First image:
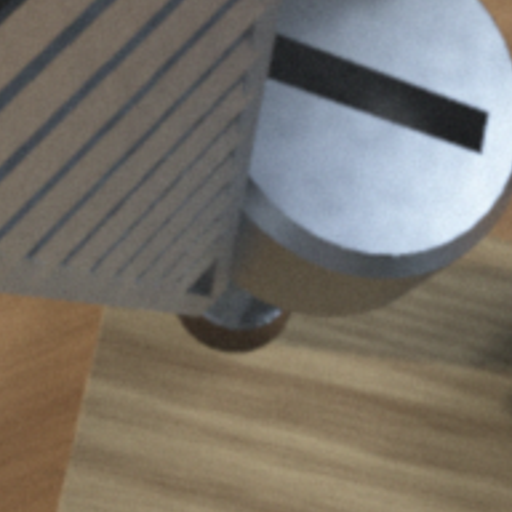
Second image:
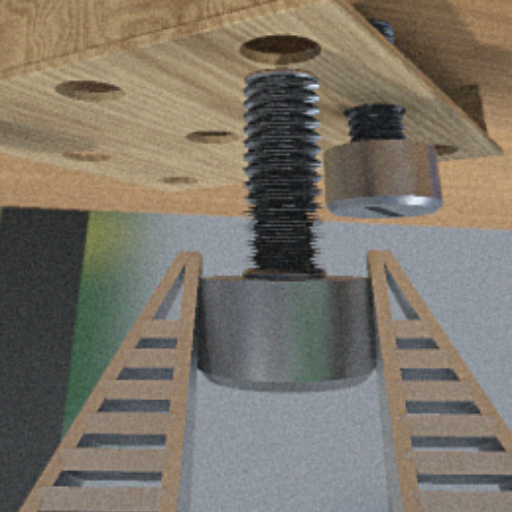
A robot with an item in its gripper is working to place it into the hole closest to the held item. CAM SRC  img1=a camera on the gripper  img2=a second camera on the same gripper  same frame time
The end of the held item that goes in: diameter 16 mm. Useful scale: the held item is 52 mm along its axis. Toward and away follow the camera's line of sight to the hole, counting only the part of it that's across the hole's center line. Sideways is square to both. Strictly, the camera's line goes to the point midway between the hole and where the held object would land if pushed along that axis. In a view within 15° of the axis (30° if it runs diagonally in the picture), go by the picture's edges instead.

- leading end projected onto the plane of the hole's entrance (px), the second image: (280, 48)
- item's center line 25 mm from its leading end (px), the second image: (283, 207)
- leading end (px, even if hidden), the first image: (235, 273)
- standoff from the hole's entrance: 6.4 mm
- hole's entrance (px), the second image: (280, 50)
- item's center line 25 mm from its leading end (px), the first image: (286, 207)

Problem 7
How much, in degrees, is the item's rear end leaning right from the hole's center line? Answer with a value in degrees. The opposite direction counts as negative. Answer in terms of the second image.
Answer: 0
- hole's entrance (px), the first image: (232, 293)
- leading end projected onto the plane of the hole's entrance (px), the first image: (227, 288)
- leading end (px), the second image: (280, 77)

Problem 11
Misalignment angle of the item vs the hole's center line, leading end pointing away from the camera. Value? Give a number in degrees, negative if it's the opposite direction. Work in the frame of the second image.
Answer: -4

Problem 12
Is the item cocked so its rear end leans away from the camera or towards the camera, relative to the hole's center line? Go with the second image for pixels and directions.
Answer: away
